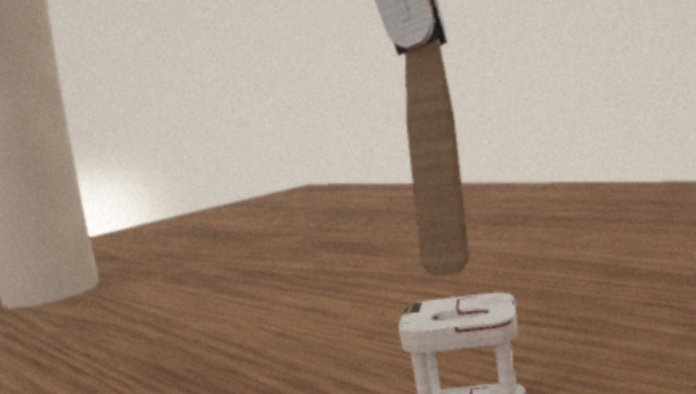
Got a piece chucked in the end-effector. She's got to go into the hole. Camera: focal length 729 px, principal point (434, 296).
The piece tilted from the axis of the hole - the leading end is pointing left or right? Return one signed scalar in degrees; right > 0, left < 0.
-2
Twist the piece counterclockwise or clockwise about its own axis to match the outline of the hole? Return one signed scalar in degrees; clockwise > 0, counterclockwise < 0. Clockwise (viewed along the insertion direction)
-2
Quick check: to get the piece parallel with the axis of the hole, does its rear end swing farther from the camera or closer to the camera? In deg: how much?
19 degrees closer
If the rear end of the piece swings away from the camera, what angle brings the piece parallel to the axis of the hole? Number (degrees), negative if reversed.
-19
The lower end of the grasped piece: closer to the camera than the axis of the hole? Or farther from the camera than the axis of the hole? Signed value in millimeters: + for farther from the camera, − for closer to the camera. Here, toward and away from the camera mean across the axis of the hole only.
0.3
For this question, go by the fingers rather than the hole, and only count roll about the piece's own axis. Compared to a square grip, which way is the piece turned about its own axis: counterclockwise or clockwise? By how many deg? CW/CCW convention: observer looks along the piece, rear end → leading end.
9 degrees counterclockwise
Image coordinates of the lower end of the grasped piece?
(446, 274)
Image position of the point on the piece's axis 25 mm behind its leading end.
(438, 198)
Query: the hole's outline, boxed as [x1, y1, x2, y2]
[430, 307, 490, 320]
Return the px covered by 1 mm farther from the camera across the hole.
0.9
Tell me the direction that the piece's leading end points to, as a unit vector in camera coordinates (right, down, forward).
[0.10, 0.99, -0.05]
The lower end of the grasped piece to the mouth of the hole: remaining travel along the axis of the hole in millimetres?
14.2 mm
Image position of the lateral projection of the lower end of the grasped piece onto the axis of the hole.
(454, 273)
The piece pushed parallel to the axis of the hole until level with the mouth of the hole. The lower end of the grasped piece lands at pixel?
(452, 314)
